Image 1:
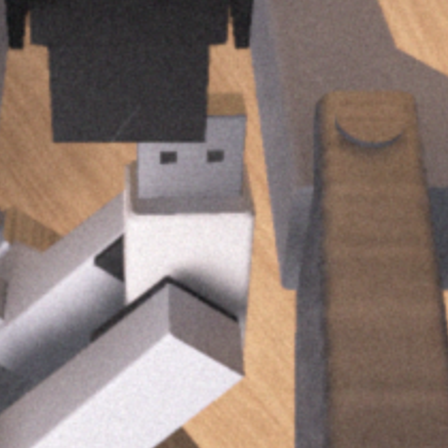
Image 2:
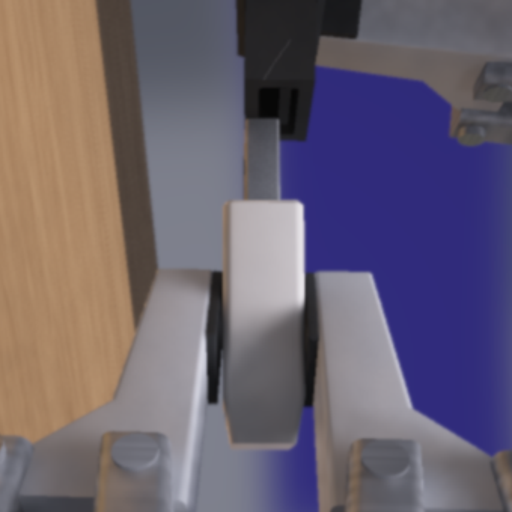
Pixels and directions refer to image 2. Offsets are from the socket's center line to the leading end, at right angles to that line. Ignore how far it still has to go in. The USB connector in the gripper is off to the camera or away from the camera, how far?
Away from the camera, 7 mm.
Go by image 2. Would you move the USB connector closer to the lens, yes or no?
Yes
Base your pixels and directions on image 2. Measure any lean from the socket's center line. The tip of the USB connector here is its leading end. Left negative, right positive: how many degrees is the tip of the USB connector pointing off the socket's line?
-1.7°
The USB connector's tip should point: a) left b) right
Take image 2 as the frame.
b
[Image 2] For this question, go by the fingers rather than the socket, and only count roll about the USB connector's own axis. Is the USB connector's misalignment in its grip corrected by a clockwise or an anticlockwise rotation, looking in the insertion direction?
Anticlockwise
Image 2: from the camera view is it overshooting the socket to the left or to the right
to the left
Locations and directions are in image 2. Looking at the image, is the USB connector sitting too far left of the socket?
Yes
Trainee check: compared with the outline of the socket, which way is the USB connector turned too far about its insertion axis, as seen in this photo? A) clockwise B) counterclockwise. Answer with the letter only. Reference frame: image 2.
A
